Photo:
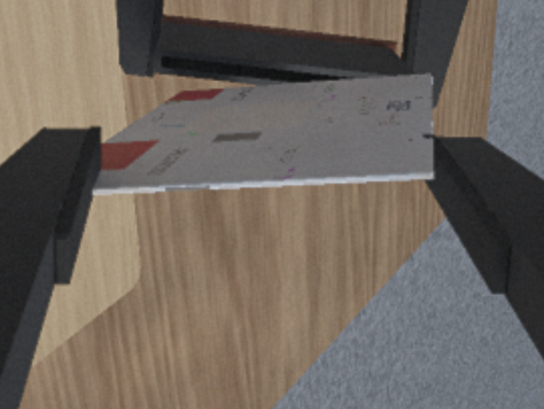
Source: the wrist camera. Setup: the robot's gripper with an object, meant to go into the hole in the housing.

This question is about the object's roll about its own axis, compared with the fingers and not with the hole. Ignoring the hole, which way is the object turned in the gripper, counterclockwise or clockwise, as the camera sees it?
It's turned counterclockwise in the gripper.

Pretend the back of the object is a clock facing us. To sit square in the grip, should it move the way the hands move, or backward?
It should move the way the hands move, 7°.

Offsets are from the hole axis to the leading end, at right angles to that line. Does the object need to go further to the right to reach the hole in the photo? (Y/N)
N

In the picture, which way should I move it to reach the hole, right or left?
left

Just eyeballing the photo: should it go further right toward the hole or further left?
It should go further left.

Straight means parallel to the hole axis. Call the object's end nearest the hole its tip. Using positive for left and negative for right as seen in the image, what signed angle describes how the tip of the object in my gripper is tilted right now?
-13°

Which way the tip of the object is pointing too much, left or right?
It points too much to the right.

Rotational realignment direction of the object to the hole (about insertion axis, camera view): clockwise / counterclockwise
clockwise

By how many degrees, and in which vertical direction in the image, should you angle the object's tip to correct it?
4° up

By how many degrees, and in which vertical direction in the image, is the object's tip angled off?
4° down
